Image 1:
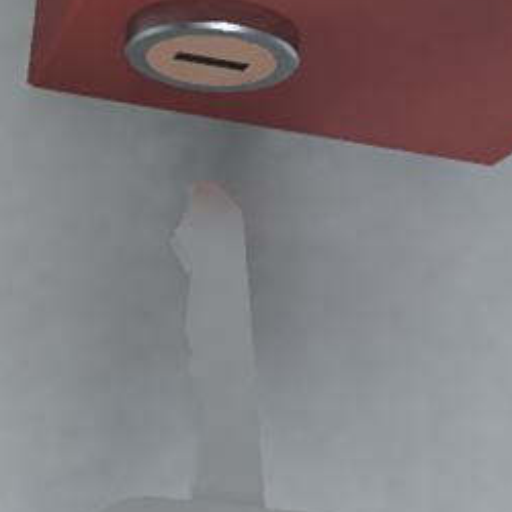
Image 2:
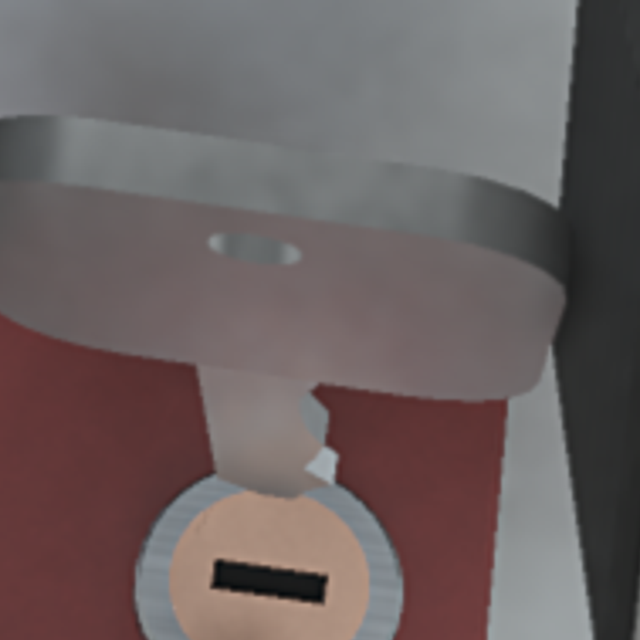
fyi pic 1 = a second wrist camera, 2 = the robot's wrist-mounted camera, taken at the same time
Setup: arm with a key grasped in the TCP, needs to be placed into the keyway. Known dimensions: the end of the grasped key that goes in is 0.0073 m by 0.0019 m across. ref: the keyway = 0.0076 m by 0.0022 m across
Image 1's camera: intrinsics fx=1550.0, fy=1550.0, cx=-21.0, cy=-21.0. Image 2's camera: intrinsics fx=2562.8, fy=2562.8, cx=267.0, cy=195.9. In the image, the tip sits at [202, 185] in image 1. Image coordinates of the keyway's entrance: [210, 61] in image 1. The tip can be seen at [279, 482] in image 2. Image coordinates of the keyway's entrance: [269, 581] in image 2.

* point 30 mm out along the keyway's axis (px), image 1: [192, 352]
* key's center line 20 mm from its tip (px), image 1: [213, 374]
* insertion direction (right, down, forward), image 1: [0.12, -0.90, 0.42]
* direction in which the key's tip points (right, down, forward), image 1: [0.03, -0.80, 0.60]
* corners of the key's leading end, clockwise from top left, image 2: [264, 465], [299, 470], [294, 500], [259, 494]
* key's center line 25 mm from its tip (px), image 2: [272, 383]
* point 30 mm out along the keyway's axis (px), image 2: [301, 379]
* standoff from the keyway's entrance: 12.9 mm
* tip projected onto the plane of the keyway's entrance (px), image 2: [267, 562]
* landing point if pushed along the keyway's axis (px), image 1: [210, 66]
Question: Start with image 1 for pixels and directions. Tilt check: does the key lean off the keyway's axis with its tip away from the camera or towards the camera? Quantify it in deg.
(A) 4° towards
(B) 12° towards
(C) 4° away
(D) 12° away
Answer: D
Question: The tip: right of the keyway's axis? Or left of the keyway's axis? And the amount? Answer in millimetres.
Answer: 0.1 mm left
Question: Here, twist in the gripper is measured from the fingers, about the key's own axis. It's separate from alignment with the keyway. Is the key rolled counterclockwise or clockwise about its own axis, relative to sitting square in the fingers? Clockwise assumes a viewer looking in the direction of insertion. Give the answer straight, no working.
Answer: clockwise
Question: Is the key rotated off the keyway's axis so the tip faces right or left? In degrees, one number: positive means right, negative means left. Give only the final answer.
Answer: -6
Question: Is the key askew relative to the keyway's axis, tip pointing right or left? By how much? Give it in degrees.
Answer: 6° left
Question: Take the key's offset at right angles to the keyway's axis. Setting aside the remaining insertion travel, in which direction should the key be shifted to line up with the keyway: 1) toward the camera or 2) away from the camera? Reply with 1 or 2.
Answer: 1
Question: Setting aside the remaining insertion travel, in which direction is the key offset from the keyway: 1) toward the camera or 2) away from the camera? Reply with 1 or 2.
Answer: 2
